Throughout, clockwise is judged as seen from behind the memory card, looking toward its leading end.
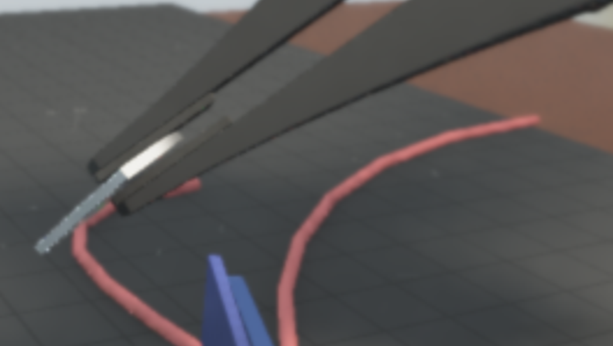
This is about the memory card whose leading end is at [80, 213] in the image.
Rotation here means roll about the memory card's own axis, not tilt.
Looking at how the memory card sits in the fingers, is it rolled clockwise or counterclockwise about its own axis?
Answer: Clockwise
